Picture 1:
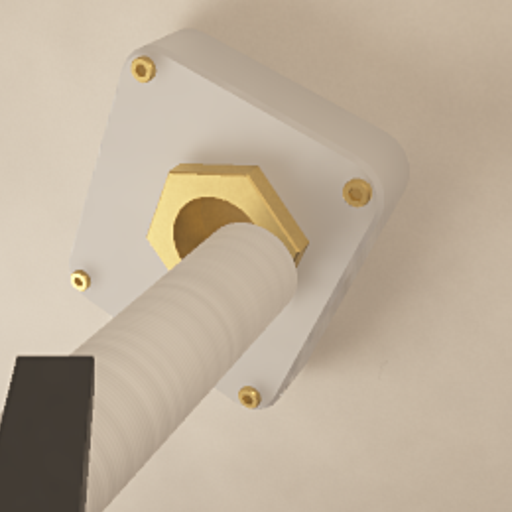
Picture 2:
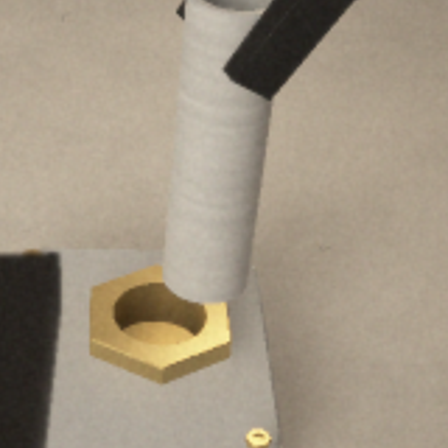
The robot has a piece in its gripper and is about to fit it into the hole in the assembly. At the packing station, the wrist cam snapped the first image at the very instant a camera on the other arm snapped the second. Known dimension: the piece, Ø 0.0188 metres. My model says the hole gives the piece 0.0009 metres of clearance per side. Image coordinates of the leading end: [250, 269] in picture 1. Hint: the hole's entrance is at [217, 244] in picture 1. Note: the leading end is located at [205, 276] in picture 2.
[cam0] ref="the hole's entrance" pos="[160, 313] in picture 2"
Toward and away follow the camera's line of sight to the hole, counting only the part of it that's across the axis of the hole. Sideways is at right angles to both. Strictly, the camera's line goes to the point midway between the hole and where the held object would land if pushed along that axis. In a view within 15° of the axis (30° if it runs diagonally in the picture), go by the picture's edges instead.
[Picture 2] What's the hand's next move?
Move the piece 9 mm to the left and 6 mm toward the viewer. Then push it straight in.

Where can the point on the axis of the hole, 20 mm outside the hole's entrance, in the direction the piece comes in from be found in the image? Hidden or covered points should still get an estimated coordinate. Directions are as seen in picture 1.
[164, 290]

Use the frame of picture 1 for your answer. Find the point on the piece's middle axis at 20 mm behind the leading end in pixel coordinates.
[197, 320]

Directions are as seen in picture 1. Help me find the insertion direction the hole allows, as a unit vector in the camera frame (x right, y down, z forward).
[0.55, -0.41, 0.73]

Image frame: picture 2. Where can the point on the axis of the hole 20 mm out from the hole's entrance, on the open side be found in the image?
[165, 241]

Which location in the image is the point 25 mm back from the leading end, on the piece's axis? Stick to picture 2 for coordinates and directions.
[215, 182]

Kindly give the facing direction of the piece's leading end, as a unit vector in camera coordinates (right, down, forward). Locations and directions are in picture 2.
[-0.05, 0.75, 0.66]

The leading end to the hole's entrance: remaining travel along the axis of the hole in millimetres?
7 mm

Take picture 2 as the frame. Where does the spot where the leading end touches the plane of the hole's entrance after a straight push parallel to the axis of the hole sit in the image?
[202, 300]

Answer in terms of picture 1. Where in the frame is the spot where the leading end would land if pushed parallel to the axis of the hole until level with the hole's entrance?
[266, 253]

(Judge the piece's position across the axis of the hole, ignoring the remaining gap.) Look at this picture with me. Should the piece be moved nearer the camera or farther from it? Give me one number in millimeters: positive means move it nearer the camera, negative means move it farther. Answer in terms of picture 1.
-8 mm

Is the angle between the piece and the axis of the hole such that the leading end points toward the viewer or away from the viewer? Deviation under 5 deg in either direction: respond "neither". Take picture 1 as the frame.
neither
